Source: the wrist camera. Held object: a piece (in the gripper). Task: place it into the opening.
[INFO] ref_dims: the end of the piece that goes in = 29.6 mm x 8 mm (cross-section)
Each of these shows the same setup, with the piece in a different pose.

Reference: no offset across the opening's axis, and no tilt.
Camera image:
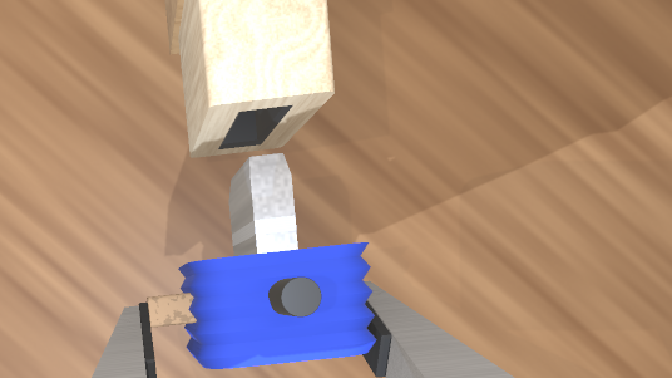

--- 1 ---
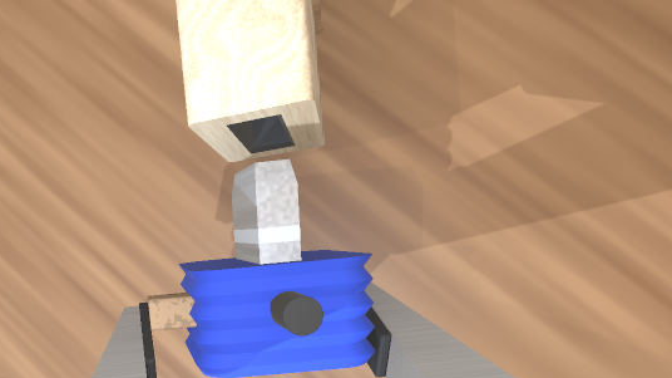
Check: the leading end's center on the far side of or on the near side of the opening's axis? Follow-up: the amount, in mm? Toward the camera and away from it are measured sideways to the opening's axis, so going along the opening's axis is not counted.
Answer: 2 mm to the near side

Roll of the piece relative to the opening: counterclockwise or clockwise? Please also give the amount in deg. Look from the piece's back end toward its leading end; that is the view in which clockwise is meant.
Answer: 18.6° clockwise

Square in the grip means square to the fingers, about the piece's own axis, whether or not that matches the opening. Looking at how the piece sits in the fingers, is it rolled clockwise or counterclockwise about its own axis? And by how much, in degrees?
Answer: 0.0°
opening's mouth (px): [264, 136]

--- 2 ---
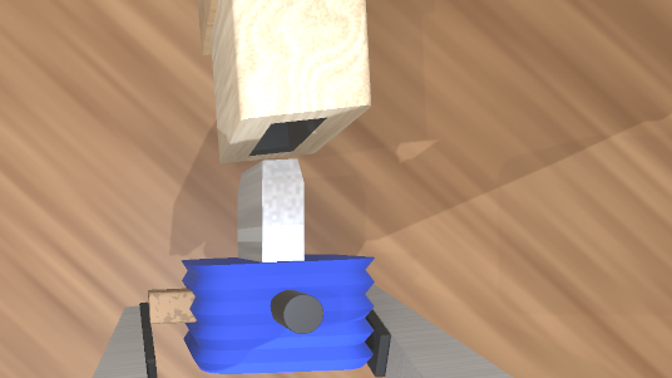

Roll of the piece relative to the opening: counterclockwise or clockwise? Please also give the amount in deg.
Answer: 2.4° clockwise

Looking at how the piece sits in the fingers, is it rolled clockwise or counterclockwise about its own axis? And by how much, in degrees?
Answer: 0.2° counterclockwise
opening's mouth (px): [283, 139]

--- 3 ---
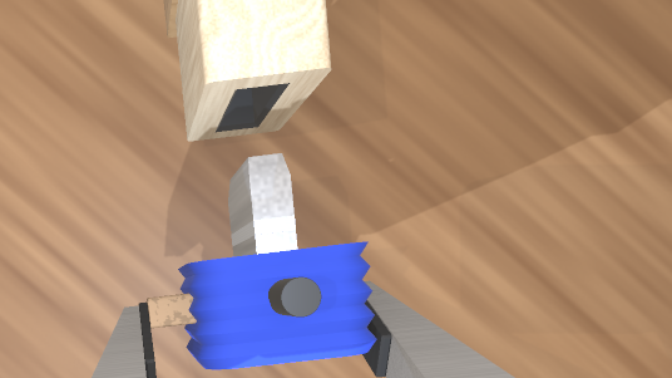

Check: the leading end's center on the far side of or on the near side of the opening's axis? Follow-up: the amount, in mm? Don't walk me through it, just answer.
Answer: 0 mm

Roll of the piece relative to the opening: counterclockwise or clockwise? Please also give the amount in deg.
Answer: 0.0°

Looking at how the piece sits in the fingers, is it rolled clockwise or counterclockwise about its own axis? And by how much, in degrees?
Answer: 0.0°
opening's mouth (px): [248, 110]

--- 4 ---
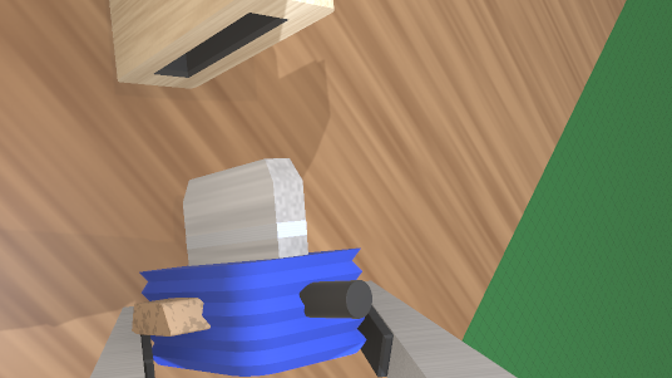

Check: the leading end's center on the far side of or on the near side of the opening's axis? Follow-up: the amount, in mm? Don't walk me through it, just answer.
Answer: 1 mm to the far side

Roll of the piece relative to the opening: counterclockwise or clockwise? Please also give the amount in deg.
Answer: 1.1° counterclockwise

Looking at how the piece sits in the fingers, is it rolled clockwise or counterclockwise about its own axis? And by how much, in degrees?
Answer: 31.8° clockwise
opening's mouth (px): [215, 49]

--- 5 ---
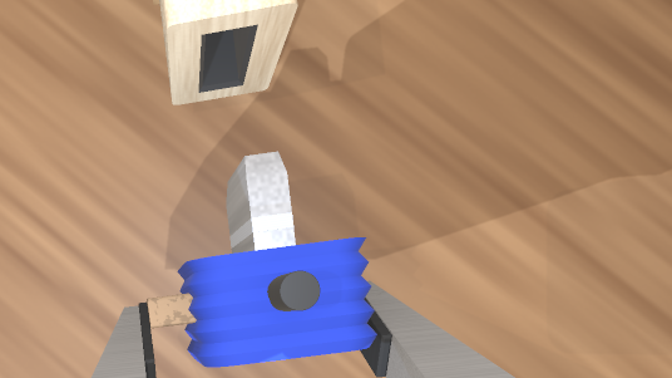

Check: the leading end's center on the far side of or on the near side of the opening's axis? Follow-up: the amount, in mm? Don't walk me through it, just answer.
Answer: 6 mm to the far side

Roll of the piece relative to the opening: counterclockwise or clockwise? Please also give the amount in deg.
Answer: 4.3° clockwise

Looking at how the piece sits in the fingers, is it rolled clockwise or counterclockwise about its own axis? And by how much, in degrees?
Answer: 0.0°
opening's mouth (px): [224, 62]

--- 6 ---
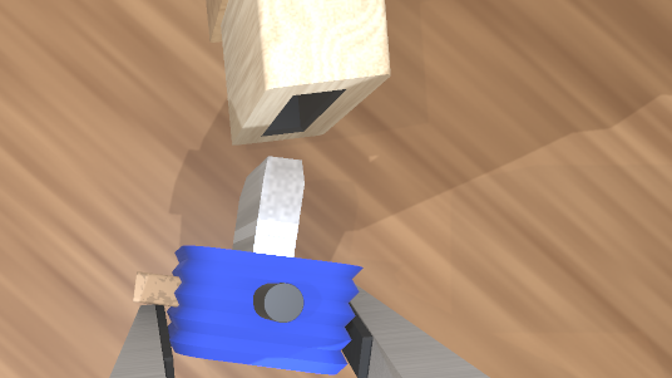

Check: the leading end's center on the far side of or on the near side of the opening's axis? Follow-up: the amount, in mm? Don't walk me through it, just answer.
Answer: 4 mm to the near side

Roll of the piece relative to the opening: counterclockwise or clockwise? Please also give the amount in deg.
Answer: 0.0°

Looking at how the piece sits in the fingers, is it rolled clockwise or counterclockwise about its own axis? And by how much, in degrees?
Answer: 0.1° counterclockwise
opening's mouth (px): [299, 115]

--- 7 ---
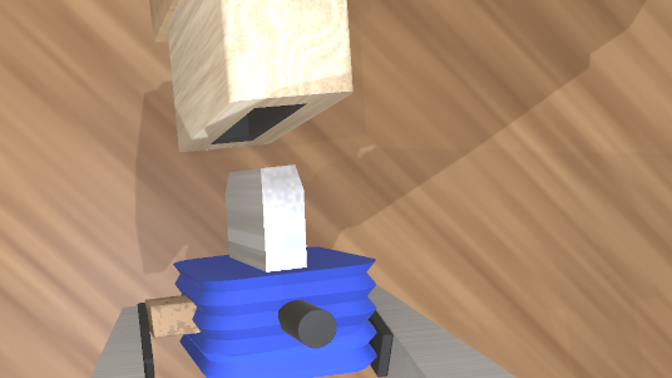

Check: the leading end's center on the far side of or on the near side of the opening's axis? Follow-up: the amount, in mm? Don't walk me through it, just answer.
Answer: 2 mm to the near side

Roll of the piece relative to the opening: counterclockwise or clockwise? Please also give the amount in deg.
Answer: 3.3° counterclockwise

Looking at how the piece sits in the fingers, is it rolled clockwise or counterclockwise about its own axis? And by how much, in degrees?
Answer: 5.0° clockwise
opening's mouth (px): [253, 126]
